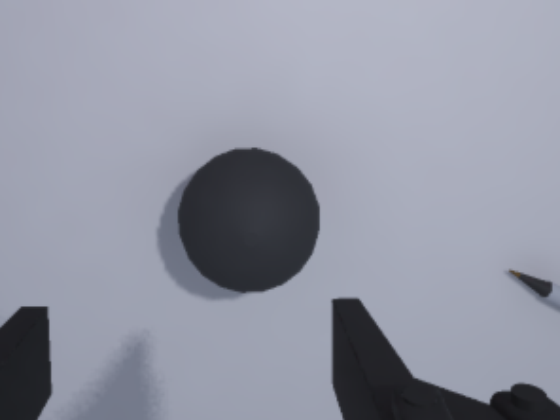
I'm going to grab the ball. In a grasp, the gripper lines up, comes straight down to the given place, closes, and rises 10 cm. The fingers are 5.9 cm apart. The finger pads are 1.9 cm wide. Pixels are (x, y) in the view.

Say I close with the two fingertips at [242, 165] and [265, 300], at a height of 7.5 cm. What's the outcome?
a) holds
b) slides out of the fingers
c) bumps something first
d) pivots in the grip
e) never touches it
e
